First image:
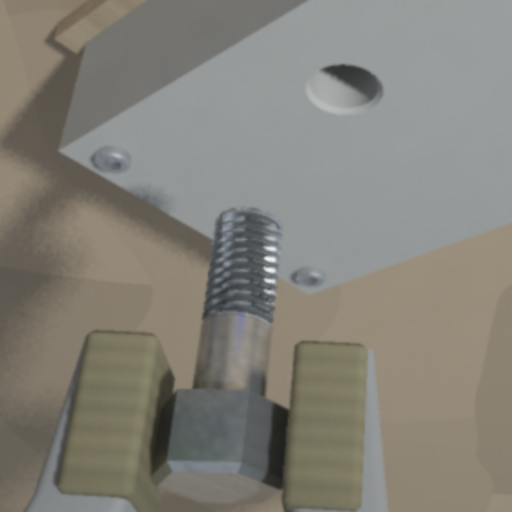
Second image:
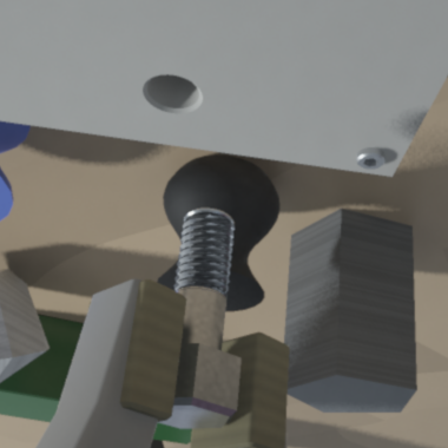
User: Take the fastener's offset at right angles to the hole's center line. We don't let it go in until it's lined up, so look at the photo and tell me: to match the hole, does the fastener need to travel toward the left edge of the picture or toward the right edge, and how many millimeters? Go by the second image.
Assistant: Toward the left edge, 8.7 mm
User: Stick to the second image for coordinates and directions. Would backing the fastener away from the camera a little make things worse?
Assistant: Yes
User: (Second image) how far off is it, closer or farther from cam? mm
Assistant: farther, 5.0 mm
